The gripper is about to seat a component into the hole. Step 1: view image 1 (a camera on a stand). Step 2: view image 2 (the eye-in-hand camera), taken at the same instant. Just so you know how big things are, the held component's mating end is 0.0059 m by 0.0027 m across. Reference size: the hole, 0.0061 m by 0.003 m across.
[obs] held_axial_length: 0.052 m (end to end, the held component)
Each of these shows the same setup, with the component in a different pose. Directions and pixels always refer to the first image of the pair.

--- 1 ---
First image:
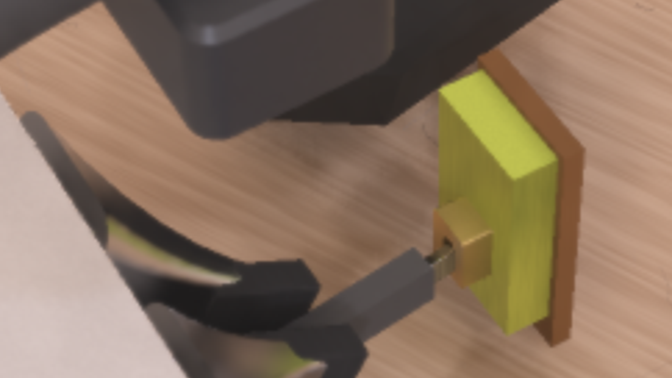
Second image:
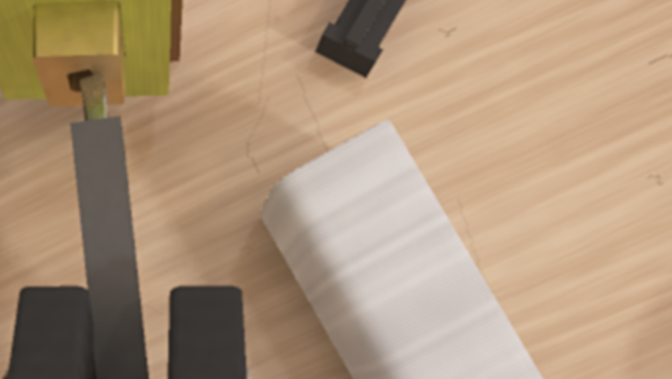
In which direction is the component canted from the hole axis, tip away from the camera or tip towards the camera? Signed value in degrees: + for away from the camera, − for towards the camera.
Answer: +4
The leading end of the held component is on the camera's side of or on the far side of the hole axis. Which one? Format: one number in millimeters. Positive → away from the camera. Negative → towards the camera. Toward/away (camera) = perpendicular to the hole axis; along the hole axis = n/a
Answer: -1
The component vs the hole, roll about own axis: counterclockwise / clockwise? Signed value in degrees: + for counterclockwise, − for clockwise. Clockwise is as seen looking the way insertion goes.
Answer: 0
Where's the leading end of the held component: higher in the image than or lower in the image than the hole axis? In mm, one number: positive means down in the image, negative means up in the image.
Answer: +1
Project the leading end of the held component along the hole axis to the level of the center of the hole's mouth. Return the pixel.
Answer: (452, 255)
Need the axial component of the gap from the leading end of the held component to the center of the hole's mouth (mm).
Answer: 0

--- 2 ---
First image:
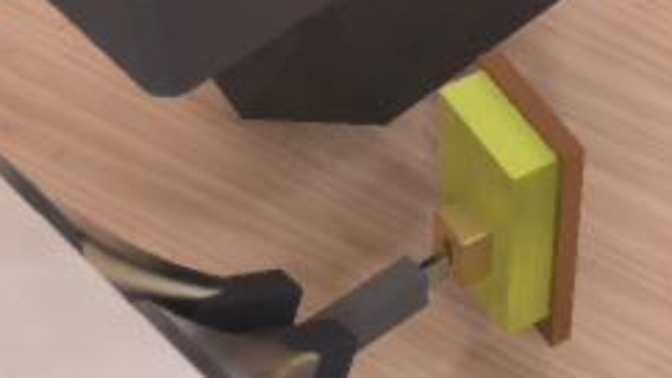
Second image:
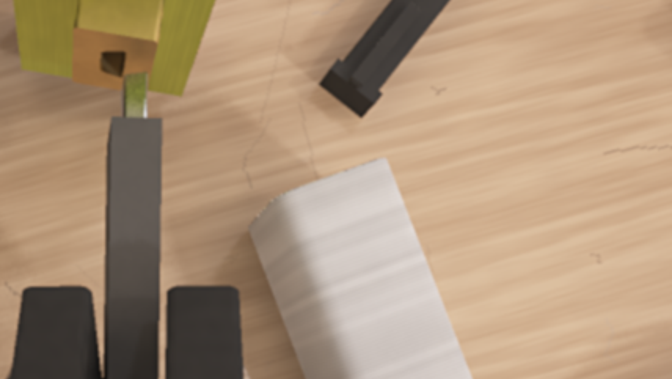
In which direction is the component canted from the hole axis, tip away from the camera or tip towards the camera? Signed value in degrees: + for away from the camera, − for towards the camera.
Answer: +4
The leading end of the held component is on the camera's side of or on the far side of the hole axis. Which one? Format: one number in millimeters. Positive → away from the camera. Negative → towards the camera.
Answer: -3
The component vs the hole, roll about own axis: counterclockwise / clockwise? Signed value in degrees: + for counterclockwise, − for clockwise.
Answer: 0
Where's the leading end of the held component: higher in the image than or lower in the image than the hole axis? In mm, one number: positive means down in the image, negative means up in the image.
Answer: +2
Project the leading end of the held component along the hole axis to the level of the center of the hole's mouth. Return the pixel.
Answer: (456, 256)
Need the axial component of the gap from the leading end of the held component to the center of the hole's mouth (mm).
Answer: 2
